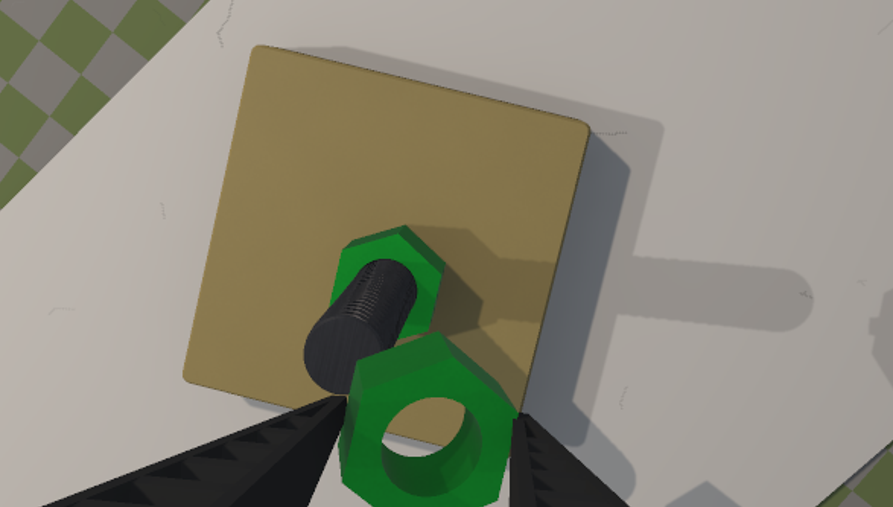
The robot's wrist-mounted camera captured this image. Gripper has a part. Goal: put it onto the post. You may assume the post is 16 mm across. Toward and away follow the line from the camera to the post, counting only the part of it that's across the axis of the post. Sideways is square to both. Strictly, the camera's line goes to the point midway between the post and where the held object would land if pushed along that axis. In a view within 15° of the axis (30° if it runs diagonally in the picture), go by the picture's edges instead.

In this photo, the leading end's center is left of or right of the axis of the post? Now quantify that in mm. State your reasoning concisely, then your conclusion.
Leading end at (419, 411), post at (343, 356)
Gap along the axis ≈ 9.9 mm
Pushed straight on, it lands at (425, 390)
Its miss has a component of 89.2 px right
Scale that way ≈ 5.32 px/mm
Offset = 89.2 / 5.32 = 16.8 mm
=> 16.8 mm right
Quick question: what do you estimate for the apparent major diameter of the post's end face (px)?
77
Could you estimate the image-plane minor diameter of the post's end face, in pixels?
74
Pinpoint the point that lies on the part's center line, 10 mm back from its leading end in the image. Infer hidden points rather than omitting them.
(428, 437)
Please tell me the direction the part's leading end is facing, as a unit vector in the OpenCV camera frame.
[-0.22, -0.08, 0.97]
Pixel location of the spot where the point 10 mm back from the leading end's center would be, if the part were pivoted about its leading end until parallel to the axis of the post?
(412, 436)
